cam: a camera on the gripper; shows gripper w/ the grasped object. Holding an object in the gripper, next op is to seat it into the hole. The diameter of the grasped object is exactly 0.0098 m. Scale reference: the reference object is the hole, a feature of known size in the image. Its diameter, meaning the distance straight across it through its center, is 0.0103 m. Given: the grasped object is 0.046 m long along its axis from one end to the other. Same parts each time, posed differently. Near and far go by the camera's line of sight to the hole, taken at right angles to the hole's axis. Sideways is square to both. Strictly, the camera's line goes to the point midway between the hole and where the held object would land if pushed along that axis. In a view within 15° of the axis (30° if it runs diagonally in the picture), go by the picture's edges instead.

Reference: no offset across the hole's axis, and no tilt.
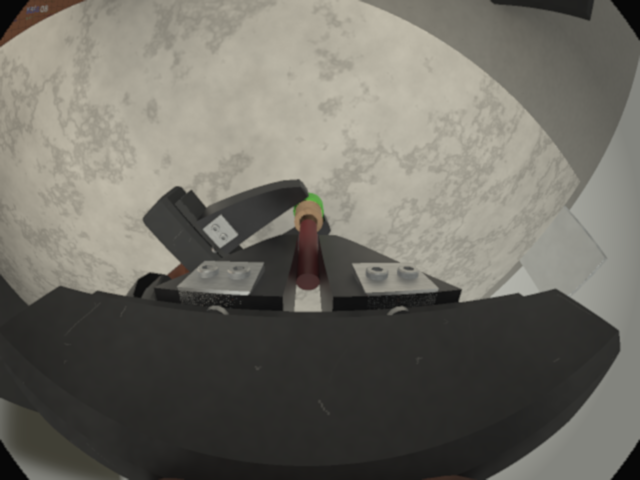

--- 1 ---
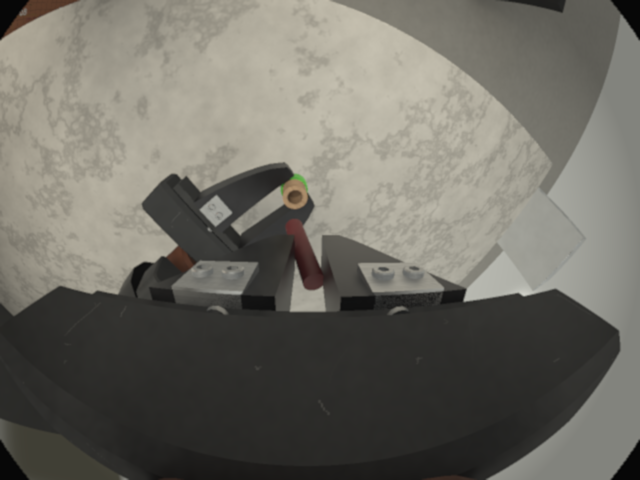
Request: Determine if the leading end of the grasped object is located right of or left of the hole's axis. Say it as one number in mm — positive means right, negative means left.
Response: -3

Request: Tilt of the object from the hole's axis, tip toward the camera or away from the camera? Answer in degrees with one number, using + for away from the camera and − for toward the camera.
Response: -2

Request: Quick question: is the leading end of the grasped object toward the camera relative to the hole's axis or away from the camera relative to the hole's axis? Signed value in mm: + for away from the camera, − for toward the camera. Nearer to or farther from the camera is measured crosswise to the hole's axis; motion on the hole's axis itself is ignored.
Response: 4
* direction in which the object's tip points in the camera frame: [-0.27, -0.56, 0.78]
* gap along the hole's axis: 30 mm

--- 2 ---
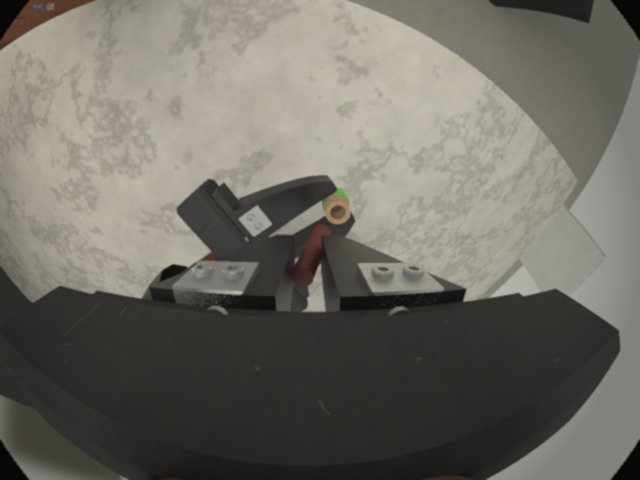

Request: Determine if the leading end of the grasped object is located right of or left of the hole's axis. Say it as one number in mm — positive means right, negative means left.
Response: -12

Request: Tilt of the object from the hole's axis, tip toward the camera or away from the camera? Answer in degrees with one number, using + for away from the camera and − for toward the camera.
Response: 9
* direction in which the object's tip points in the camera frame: [0.18, -0.43, 0.88]
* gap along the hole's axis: 23 mm

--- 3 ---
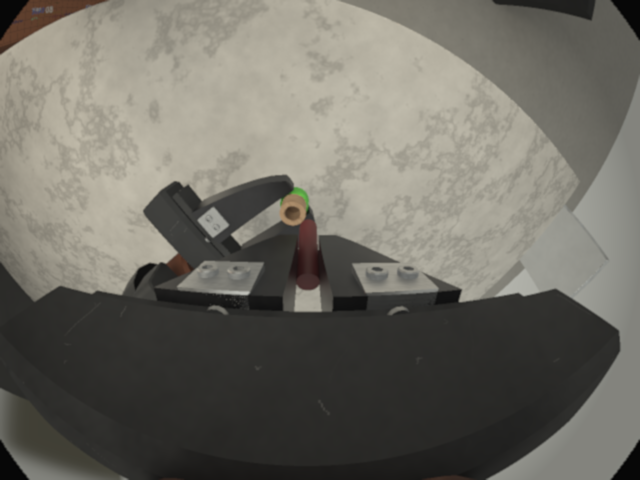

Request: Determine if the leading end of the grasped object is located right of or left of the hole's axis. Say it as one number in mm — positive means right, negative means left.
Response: 10

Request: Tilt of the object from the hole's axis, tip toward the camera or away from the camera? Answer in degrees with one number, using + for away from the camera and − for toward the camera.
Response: 0

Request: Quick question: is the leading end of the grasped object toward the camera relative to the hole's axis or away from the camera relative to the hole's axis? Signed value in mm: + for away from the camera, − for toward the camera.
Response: -2
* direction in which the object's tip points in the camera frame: [-0.04, -0.55, 0.84]
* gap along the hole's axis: 17 mm

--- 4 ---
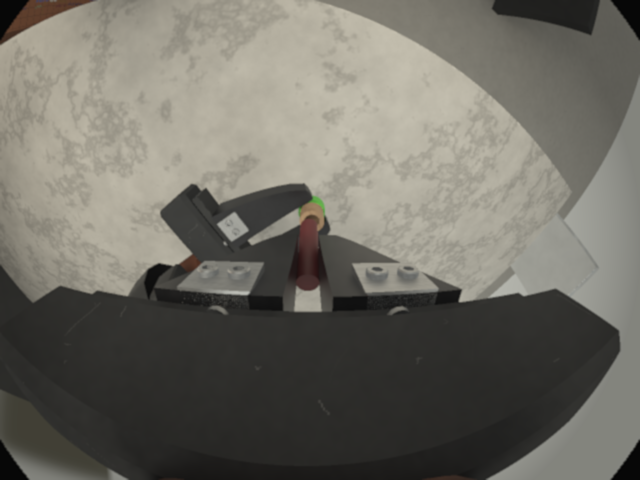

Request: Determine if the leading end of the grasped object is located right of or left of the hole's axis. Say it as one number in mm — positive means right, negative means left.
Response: -2

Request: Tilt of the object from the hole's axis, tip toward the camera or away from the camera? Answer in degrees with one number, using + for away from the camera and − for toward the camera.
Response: -1

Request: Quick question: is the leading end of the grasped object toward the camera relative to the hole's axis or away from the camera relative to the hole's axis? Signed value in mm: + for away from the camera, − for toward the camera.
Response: -10
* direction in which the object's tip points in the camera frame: [-0.03, -0.57, 0.82]
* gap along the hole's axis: 24 mm

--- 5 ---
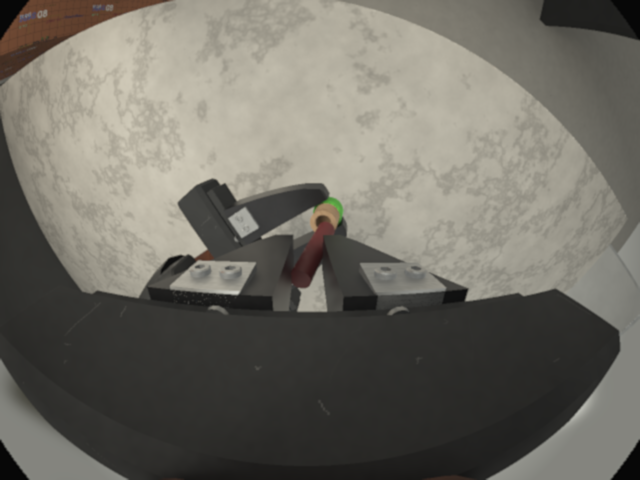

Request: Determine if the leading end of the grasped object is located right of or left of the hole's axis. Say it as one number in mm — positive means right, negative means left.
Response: 3

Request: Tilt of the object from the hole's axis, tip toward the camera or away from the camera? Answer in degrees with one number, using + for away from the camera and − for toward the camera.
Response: -3

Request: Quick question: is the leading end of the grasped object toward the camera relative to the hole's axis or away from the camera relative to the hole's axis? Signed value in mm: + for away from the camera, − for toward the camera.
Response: -3
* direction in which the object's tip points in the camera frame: [0.26, -0.49, 0.83]
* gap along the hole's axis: 11 mm

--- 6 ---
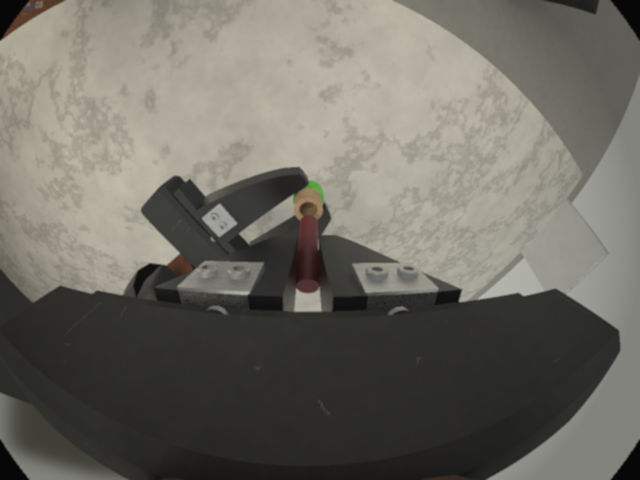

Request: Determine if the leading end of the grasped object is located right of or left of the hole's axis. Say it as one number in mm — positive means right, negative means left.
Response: 0

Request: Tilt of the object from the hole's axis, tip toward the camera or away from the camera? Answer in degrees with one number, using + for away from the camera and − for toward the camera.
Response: -5

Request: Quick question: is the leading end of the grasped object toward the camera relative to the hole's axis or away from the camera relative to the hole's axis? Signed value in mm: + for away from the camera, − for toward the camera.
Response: 4
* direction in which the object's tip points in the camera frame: [-0.02, -0.65, 0.76]
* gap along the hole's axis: 7 mm

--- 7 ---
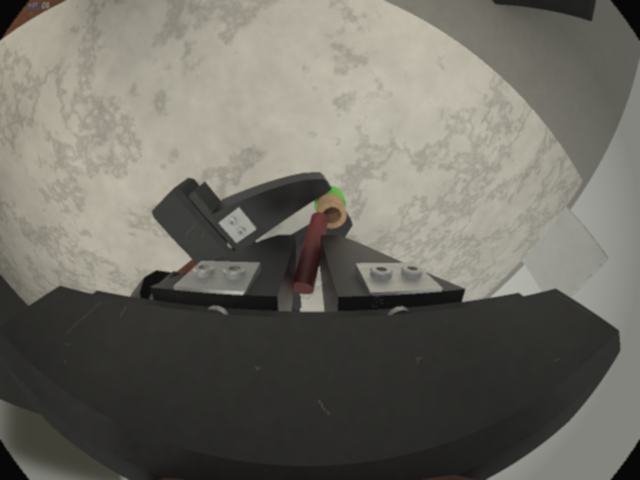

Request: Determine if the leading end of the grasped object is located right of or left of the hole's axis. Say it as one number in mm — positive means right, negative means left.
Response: -7

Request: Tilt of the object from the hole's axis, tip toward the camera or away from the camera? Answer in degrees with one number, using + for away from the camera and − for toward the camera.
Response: -12
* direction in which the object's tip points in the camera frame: [0.16, -0.72, 0.68]
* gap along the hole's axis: 3 mm
